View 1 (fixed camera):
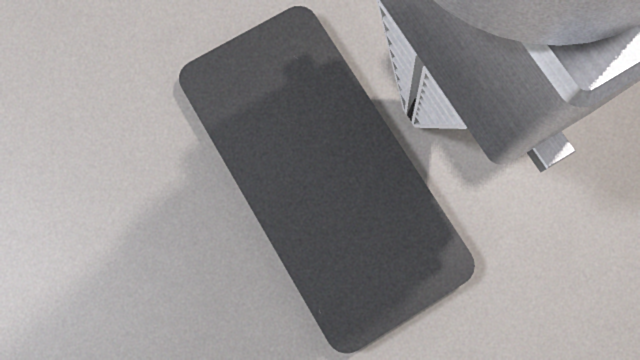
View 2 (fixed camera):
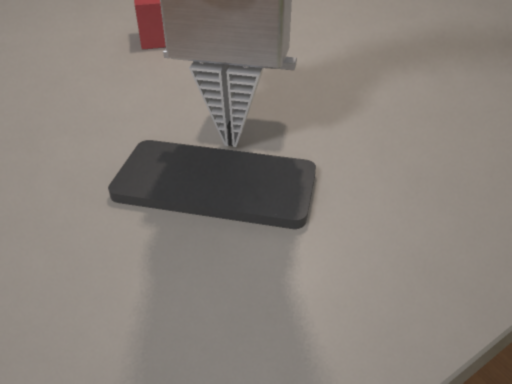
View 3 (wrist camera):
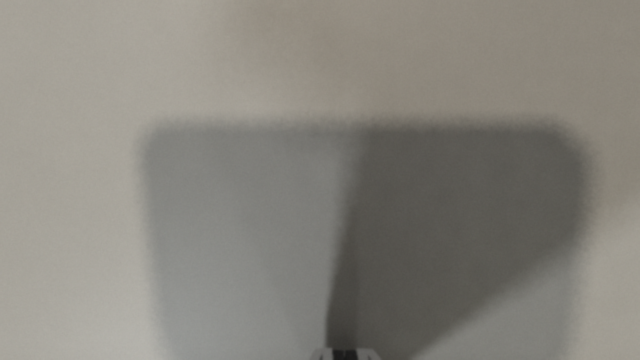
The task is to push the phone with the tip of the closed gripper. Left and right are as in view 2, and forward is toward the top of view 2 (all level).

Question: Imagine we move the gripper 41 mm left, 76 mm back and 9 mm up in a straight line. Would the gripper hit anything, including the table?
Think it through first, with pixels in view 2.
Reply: Path of the gripper's tip: [232, 141] to [174, 188]
Height above the table: 5 mm to 13 mm
After 13 mm, a finger hits the phone at [224, 149].
Answer: Yes.
